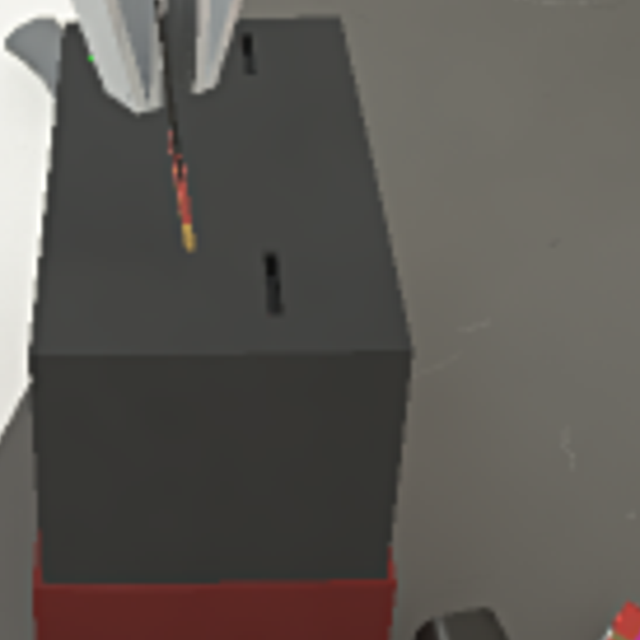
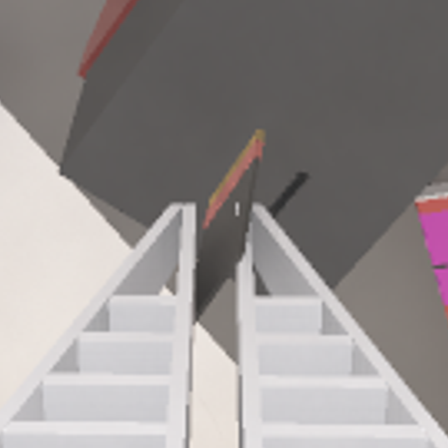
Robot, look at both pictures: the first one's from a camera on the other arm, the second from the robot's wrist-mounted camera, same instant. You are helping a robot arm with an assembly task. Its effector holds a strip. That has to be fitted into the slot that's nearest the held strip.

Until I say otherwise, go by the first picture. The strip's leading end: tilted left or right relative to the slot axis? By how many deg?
right, 6°
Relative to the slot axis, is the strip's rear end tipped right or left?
left
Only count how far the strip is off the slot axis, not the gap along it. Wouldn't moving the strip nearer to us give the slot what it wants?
Yes
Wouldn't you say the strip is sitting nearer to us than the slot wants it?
No
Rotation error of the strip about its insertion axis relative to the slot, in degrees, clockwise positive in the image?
-4
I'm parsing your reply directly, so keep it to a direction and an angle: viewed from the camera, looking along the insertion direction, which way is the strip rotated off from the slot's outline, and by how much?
counterclockwise 4°
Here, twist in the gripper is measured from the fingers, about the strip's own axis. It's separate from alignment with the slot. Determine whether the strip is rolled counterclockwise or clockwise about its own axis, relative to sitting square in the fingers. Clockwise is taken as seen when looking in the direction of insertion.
clockwise
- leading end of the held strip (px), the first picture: [185, 220]
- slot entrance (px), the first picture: [273, 282]
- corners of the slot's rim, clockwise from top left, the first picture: [264, 252], [276, 251], [282, 314], [270, 315]
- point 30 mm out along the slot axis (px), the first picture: [280, 82]
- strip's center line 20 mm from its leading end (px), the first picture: [168, 89]
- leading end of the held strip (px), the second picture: [237, 166]
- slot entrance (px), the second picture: [277, 207]
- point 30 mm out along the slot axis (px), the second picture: [287, 317]
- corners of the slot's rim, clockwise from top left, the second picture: [300, 172], [309, 177], [254, 241], [246, 236]
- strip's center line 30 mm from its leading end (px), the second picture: [217, 263]
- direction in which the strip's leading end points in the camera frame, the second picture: [0.10, -0.40, 0.91]
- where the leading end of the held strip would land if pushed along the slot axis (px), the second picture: [236, 146]
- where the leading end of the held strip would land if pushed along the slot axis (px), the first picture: [185, 262]
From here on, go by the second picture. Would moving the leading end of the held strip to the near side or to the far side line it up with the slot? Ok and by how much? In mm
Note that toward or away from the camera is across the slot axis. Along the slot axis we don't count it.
far side, 11.1 mm
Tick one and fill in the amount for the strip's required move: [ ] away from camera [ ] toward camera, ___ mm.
Away from camera, 11.1 mm
